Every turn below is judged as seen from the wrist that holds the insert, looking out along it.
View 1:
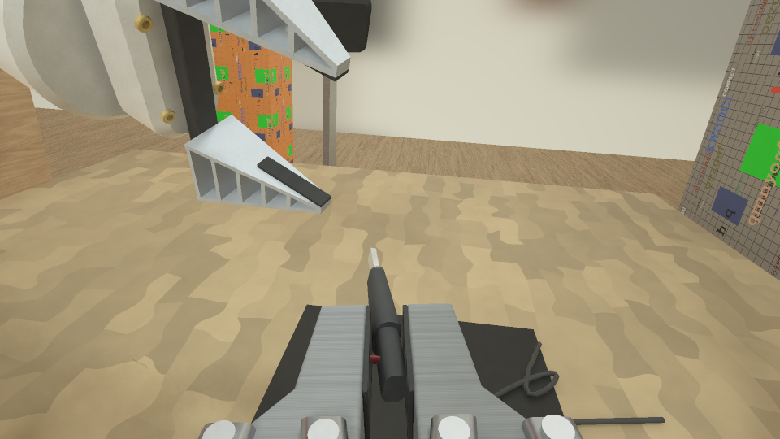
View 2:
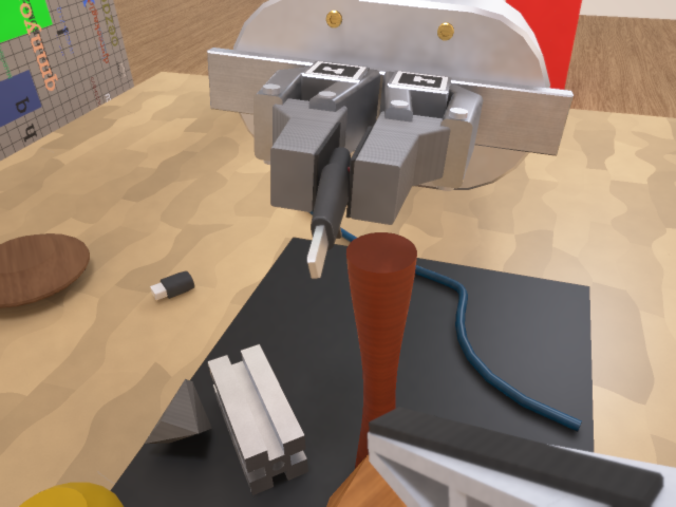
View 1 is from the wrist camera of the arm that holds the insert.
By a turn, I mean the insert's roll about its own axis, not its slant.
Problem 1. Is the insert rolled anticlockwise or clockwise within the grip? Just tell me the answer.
Clockwise
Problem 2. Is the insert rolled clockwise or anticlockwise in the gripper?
Clockwise
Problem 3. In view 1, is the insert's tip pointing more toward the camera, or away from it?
Away
